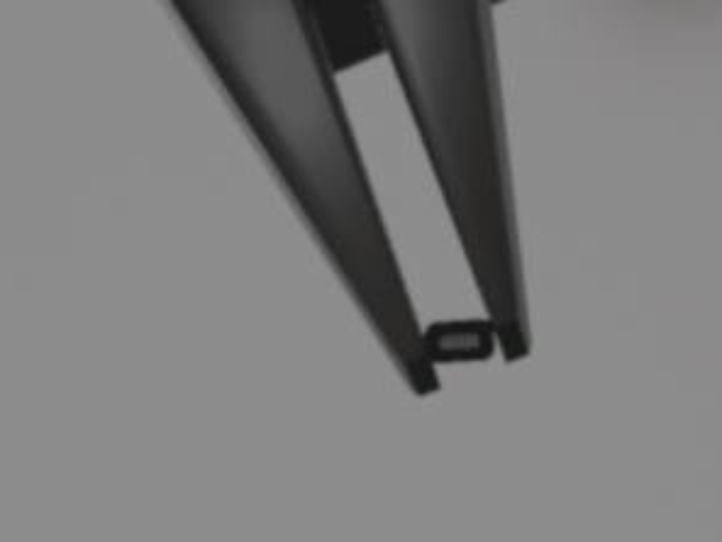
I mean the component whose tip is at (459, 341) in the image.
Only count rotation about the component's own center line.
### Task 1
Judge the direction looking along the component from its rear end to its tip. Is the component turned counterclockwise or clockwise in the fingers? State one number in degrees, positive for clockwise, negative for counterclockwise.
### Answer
-17
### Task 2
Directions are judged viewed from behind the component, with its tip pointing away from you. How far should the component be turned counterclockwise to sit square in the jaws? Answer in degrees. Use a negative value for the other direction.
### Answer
-17
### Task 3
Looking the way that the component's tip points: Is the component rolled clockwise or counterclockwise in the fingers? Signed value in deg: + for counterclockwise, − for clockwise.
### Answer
17
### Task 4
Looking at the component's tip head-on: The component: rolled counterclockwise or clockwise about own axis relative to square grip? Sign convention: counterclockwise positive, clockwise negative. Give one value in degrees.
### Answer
-17
